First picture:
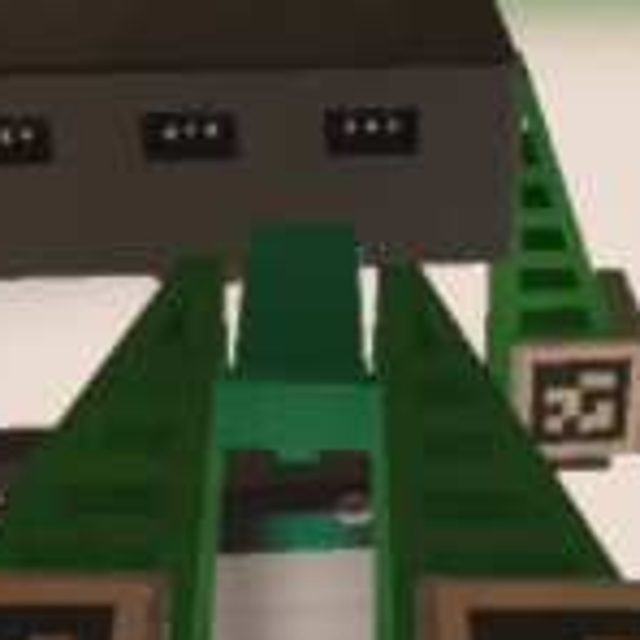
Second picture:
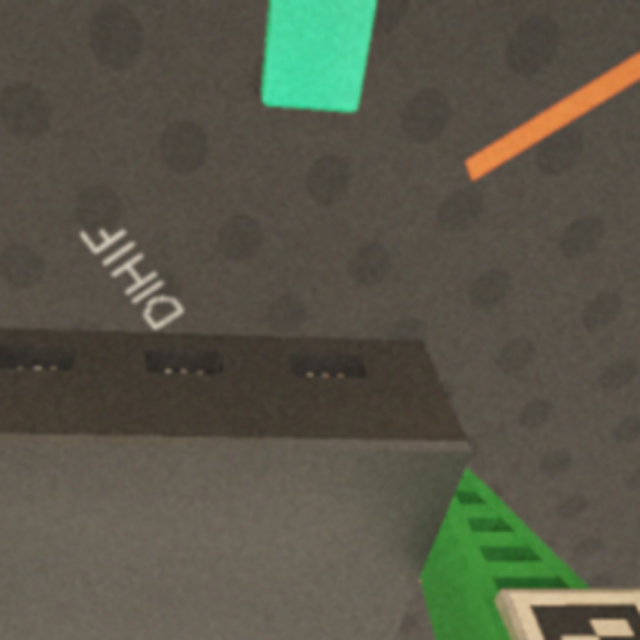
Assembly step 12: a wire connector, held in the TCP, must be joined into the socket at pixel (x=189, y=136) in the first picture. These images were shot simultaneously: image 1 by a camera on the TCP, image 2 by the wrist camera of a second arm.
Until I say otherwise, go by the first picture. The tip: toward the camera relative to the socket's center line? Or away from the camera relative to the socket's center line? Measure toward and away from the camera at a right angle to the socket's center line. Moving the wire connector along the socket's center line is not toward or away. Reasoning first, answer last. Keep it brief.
The first picture: tip at (302, 246), socket at (189, 136)
The second picture: tip at (308, 102), socket at (184, 361)
Let g be the gap along the axis, d the offset away from the first picture's camera, and s the offset to the right in the first picture
s ≈ 10.9 mm
In the first picture it looks 6.4 mm out along the axis: 0.35 g + 0.93 d - 0.1 s = 6.4
In the second picture it looks 24.8 mm out along the axis: 0.83 g - 0.55 d - 0.08 s = 24.8
Solving: g = 29.0 mm, d = -2.9 mm
Answer: Toward

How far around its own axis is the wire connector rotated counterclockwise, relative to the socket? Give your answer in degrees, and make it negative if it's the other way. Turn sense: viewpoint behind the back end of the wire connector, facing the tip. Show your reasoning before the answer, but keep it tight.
Across its tip, its midline runs from (246, 244) to (357, 248)
Matched to the socket, that would run from (247, 248) to (357, 244)
So it's rolled about 4° clockwise
Answer: -4

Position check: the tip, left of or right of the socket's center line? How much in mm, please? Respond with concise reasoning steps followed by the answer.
Tip at (302, 246), socket at (189, 136)
Gap along the axis ≈ 29.0 mm
Pushed straight in, it lands at (303, 124)
Its miss has a component of 112.2 px right
Scale that way ≈ 10.26 px/mm
Offset = 112.2 / 10.26 = 10.9 mm
Answer: 10.9 mm right

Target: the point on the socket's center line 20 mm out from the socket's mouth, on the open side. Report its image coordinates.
(173, 218)

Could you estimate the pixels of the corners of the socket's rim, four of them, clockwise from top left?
(138, 113), (235, 111), (240, 159), (144, 162)

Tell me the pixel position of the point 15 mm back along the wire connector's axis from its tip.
(300, 332)

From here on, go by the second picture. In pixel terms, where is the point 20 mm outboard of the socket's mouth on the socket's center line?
(188, 196)

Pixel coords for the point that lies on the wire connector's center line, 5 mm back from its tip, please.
(316, 40)

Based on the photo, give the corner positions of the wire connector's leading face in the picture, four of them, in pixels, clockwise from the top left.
(261, 91), (352, 98), (357, 113), (262, 105)

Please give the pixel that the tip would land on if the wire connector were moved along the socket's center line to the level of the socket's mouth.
(273, 359)
